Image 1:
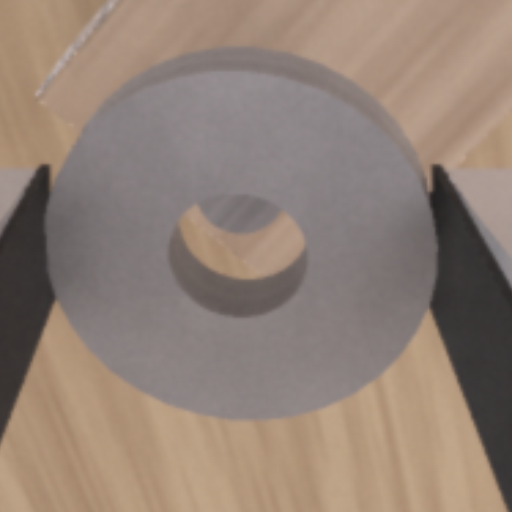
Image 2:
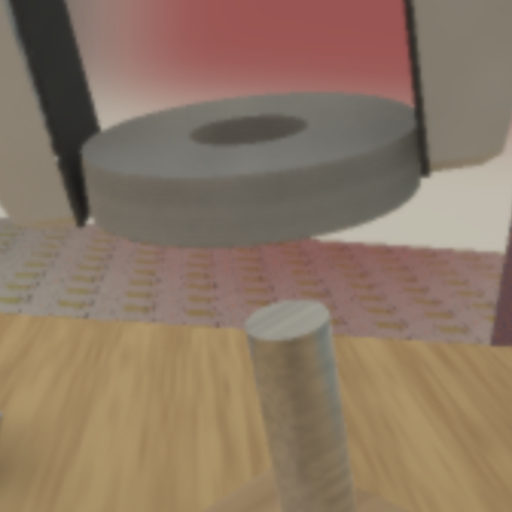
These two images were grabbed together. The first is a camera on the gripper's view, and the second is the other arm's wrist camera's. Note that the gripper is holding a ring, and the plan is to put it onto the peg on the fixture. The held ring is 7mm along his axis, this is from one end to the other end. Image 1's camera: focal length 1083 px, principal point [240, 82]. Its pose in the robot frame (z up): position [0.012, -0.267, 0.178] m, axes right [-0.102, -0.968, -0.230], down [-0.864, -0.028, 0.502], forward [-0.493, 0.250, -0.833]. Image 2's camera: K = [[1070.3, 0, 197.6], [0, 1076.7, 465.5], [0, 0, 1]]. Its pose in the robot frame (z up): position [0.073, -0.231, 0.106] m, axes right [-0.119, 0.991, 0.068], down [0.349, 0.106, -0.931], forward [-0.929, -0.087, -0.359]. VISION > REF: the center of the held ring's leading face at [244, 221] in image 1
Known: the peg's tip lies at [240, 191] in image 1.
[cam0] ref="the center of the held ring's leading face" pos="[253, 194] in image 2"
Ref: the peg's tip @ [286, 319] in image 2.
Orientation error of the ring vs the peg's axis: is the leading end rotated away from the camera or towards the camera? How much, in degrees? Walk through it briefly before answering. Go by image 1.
If it were straight, the ring would be seen about 23° from end-on
It's seen about 28° from end-on
Its back end leans 28 - 23 = 5° away from the camera, so its leading end points towards the camera
Answer: Towards, 5 degrees

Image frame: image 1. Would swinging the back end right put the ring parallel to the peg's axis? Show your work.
Leading end at [244, 221]
10 mm back along its center line: [235, 270]
If it were straight, that would be at [243, 263]
The difference has a component of 7.7 px left
At about 10.46 px/mm, that's 7.7 / 10.46 = 0.7 mm
Its back end leans asin(0.7 / 10) = 4° that way, so its leading end points right
Answer: Yes

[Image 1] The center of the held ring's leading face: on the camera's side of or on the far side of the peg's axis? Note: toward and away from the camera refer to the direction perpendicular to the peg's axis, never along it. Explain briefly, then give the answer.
Image 1: leading end at [244, 221], peg at [240, 191]
Image 2: leading end at [253, 194], peg at [286, 319]
Let g be the gap along the axis, d the offset away from image 1's camera, and s the offset to the right in image 1
s ≈ 0.5 mm
In image 1 it looks 3.1 mm out along the axis: 0.37 g + 0.93 d - 0.01 s = 3.1
In image 2 it looks 15.1 mm out along the axis: 0.9 g + 0.43 d + 0.09 s = 15.1
Solving: g = 18.7 mm, d = -4.1 mm
Answer: Camera's side

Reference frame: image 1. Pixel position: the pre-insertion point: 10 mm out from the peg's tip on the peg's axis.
[239, 224]

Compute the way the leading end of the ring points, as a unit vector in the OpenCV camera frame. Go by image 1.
[0.09, -0.35, 0.93]

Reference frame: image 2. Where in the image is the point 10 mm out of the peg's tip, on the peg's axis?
[274, 247]

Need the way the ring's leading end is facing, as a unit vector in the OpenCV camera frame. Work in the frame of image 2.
[0.11, 0.86, 0.49]

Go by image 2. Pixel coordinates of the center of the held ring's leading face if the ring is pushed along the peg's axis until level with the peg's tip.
[277, 334]

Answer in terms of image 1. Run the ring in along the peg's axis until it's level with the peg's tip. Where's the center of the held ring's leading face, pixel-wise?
[246, 159]

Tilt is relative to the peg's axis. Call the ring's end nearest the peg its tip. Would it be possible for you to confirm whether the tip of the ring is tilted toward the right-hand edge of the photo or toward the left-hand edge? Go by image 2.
It is tilted toward the left-hand edge.
